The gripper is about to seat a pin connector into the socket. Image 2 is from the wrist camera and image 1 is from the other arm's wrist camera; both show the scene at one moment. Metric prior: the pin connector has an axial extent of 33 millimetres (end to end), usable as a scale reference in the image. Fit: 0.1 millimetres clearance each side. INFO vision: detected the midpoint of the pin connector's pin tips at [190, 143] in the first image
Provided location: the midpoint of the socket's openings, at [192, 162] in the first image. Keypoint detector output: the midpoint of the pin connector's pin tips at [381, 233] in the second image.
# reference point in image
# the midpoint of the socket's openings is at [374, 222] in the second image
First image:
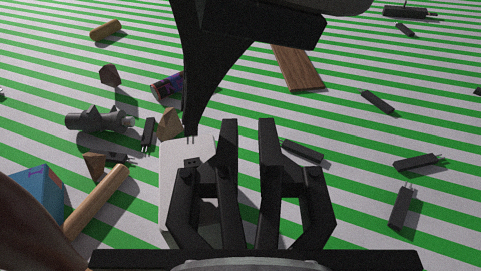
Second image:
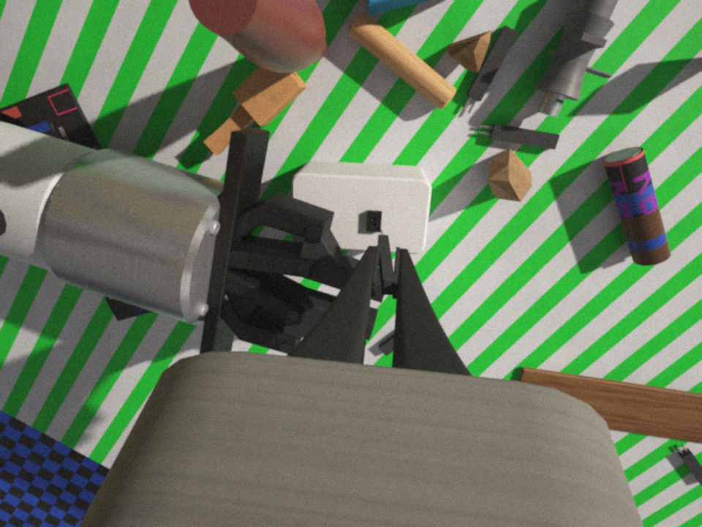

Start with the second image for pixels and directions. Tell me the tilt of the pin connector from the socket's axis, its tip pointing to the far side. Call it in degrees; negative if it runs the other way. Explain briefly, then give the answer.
If it were straight, the pin connector would be seen about 19° from end-on
It's seen about 30° from end-on
Its rear end leans 30 - 19 = 11° to the far side, so its tip points to the near side
=> -11

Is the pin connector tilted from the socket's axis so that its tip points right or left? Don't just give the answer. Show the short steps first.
Tip at [381, 233]
30 mm back along its center line: [387, 281]
If it were straight, that would be at [381, 265]
The difference has a component of 7.3 px right
At about 3.25 px/mm, that's 7.3 / 3.25 = 2.2 mm
Its rear end leans asin(2.2 / 30) = 4° that way, so its tip points left
=> left

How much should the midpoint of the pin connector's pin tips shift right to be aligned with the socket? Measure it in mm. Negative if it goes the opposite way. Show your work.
Tip at [381, 233], socket at [374, 222]
Gap along the axis ≈ 10.3 mm
Pushed straight in, it lands at [381, 225]
Its miss has a component of 7.9 px right
Scale that way ≈ 2.56 px/mm
Offset = 7.9 / 2.56 = 3.1 mm
=> -3.1

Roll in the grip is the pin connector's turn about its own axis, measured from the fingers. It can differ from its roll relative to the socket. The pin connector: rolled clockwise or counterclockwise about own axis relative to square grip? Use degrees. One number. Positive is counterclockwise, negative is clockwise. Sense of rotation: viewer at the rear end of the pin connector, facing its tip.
0

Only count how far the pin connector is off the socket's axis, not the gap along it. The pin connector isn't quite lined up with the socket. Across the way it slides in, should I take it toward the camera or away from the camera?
toward

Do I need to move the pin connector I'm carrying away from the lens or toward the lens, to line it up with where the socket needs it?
I need to move it toward the lens.
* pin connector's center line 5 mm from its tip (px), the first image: [190, 135]
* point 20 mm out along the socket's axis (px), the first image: [184, 134]
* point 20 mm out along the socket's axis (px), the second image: [372, 238]
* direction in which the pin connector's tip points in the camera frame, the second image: [0.00, -0.55, 0.83]
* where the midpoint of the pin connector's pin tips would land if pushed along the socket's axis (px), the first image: [193, 157]

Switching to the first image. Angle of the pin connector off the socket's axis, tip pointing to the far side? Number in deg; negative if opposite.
-3

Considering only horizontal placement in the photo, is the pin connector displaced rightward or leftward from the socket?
It's displaced rightward.
